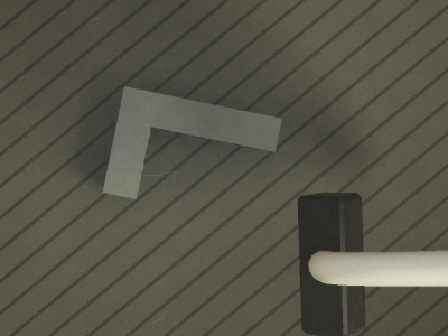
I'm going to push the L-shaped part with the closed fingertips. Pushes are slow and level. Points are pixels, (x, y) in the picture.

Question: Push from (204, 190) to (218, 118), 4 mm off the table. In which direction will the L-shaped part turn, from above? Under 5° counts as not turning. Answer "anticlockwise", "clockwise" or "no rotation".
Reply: anticlockwise
